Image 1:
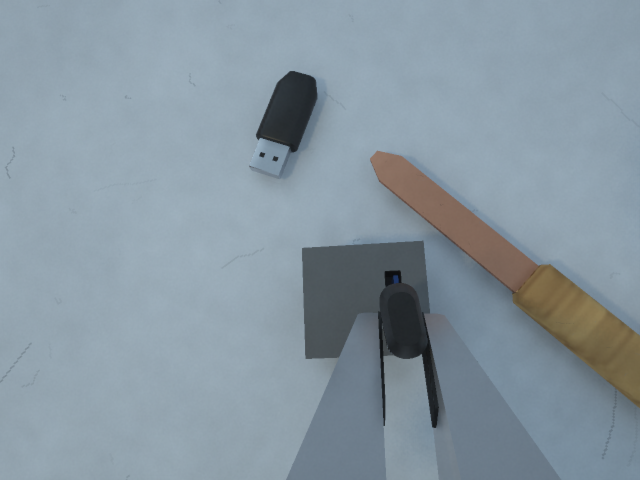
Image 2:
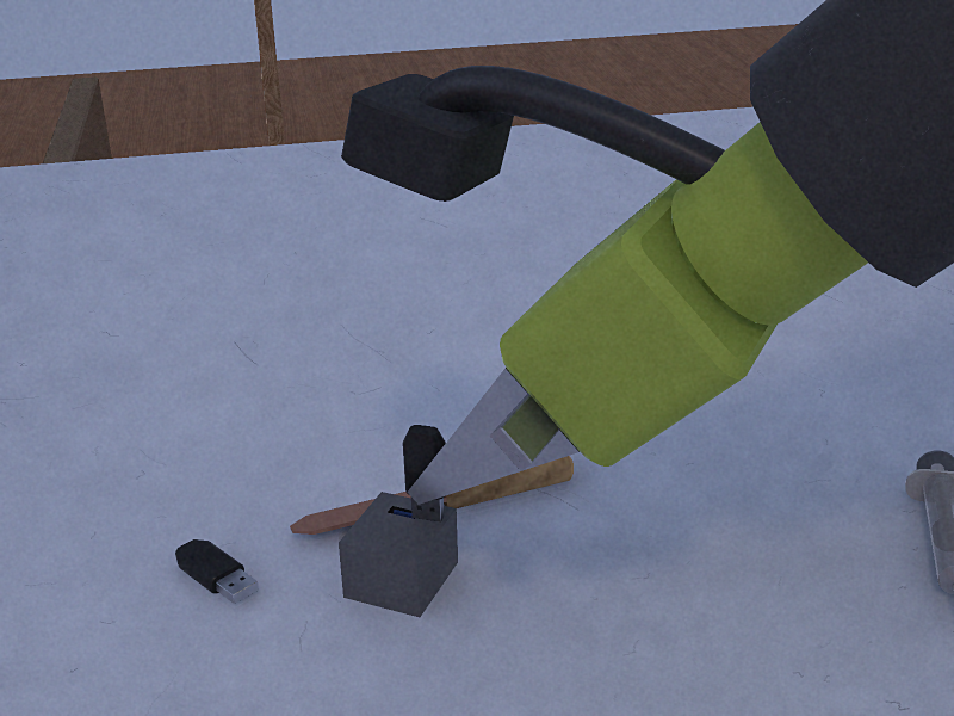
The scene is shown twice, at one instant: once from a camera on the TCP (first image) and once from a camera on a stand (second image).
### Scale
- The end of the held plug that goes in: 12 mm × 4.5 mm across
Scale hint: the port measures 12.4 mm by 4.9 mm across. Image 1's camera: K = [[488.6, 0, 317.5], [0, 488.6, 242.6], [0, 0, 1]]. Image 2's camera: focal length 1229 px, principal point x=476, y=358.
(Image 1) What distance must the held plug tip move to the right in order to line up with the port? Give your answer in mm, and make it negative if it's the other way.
-1

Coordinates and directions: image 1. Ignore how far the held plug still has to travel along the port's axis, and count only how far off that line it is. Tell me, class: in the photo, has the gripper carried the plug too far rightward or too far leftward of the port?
It has carried it too far rightward.

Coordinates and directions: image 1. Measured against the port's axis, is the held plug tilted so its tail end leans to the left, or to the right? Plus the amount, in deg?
Left, 2 degrees

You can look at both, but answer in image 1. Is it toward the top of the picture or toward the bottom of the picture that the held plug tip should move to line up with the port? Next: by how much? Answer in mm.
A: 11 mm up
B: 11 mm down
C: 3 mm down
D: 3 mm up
A

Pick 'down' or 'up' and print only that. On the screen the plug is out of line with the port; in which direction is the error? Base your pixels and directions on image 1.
down

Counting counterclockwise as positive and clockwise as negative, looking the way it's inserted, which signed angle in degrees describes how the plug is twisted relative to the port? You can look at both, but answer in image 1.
7°

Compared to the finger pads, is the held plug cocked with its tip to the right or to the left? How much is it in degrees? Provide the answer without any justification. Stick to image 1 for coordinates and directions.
Right, 2 degrees

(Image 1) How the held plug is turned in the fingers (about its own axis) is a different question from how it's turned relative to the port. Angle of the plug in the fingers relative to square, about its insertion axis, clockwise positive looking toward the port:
-11°

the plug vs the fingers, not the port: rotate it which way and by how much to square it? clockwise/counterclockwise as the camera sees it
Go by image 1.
clockwise, 11°

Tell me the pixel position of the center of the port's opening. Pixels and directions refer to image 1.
x=394, y=291

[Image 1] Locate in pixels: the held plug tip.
x=397, y=327

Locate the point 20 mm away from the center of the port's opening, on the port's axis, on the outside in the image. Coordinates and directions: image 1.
x=398, y=281

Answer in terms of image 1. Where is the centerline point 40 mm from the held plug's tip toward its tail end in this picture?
x=404, y=318

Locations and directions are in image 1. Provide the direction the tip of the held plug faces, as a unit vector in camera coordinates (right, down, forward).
[0.13, 0.21, 0.97]

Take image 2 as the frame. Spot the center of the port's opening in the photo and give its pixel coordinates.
x=403, y=512

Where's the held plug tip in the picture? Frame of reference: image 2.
x=428, y=516

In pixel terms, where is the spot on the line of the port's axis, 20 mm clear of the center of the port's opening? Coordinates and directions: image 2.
x=401, y=469

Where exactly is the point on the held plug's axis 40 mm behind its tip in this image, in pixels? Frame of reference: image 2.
x=423, y=431

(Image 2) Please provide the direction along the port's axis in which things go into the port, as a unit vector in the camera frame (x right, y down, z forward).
[0.02, 0.88, 0.47]

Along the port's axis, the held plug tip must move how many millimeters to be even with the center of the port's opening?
0 mm

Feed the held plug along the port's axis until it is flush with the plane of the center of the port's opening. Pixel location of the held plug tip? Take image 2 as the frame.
x=428, y=517

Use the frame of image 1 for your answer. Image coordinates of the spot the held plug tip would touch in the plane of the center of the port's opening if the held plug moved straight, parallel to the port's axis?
x=397, y=327
